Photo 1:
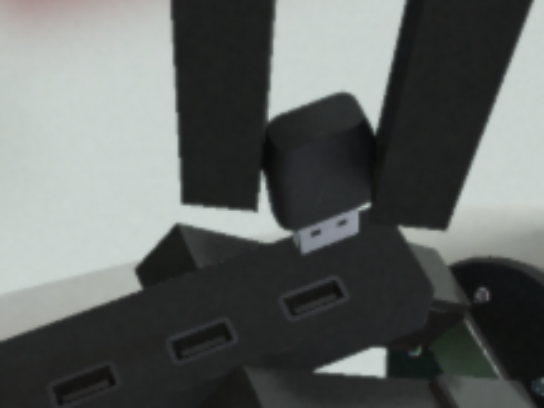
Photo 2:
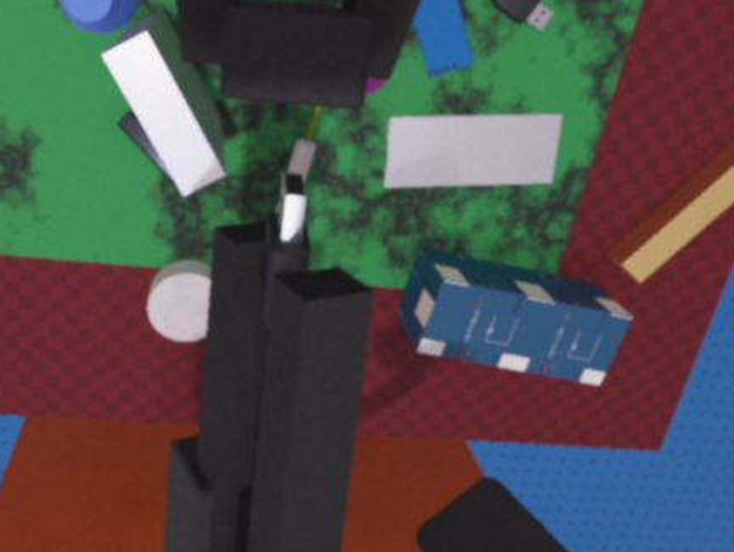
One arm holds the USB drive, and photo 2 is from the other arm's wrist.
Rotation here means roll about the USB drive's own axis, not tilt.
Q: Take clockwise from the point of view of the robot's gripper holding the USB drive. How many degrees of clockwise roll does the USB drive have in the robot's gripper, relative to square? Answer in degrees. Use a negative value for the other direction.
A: -26.4
